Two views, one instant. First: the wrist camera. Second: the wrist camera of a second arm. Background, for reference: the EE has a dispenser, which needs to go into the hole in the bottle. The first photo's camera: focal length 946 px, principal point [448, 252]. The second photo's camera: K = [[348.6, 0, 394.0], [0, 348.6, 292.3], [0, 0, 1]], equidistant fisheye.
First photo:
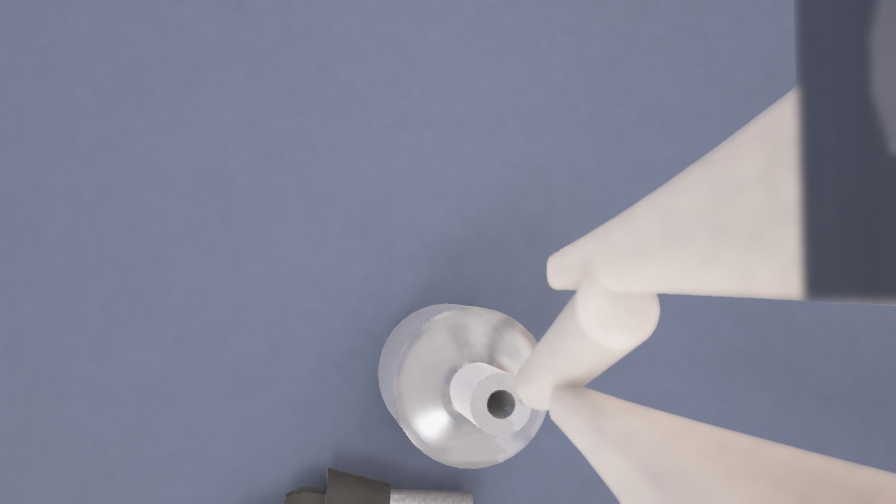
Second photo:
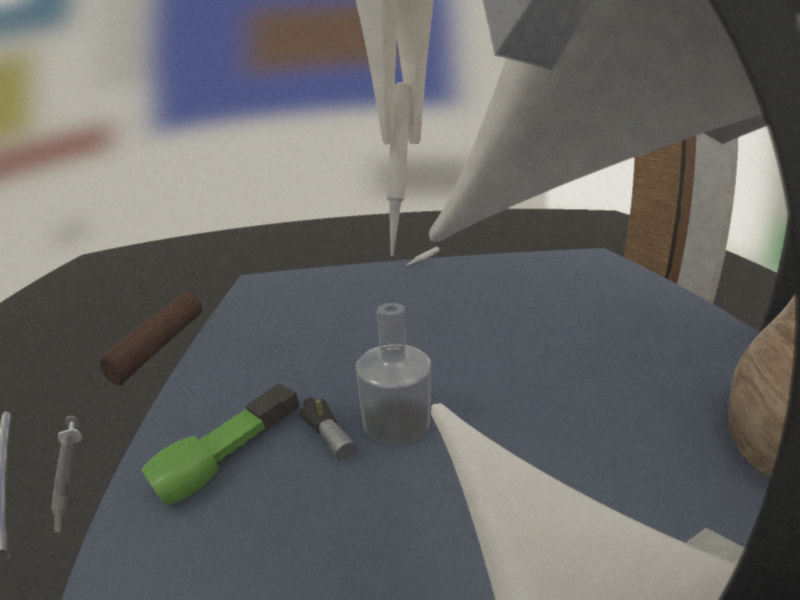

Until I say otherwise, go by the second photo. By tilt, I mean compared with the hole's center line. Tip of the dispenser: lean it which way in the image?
Right
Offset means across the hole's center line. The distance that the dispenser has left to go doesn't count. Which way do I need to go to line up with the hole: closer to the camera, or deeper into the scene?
Closer to the camera.
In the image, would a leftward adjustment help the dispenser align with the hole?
Yes
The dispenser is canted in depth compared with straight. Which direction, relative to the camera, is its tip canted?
Toward the camera
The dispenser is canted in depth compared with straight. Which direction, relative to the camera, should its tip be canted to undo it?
Away from the camera
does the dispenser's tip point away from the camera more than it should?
no
